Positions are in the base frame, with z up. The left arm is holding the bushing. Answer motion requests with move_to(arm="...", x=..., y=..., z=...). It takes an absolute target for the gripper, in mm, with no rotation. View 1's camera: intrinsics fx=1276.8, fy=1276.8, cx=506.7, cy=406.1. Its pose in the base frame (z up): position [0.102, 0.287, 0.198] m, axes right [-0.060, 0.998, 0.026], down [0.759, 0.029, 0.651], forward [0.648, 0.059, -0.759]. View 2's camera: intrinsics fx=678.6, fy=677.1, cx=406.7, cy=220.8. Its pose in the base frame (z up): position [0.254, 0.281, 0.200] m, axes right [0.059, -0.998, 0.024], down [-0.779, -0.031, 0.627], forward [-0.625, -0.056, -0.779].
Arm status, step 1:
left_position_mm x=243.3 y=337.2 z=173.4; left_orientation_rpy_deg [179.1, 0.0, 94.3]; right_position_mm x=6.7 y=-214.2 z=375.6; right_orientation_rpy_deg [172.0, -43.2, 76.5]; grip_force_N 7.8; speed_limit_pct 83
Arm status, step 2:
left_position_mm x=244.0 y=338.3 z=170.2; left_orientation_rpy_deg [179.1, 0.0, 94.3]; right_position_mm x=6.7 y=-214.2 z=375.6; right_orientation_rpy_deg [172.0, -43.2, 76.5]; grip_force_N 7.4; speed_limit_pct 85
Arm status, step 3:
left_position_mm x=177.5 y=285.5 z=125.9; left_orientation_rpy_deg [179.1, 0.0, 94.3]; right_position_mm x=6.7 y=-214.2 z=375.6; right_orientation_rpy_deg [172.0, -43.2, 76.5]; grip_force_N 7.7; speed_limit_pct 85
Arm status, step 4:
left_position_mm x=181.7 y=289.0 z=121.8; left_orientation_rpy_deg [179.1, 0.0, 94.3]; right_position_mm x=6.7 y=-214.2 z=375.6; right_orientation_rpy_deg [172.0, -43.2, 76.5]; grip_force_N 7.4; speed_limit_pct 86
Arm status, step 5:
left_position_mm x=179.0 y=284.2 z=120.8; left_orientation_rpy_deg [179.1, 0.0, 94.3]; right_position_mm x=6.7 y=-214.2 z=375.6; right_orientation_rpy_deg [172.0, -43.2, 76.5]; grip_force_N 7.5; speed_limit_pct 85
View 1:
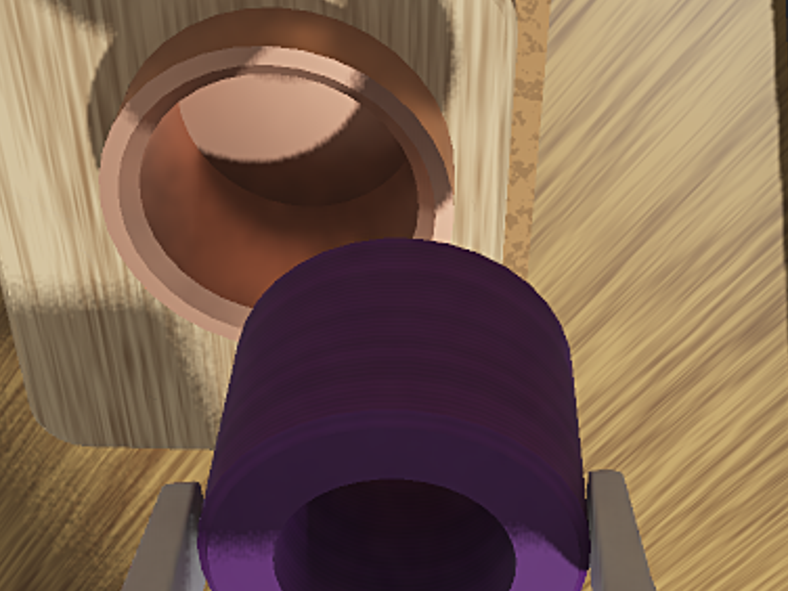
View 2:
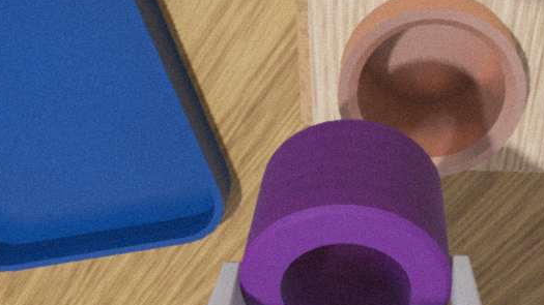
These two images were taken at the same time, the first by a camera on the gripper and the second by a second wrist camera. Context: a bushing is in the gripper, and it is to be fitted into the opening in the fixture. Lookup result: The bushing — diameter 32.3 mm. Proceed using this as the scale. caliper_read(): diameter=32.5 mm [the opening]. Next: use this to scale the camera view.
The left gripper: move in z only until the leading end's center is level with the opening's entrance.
move_to(arm="left", x=179.0, y=284.2, z=87.8)

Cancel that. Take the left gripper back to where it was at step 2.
move_to(arm="left", x=244.0, y=338.3, z=170.2)
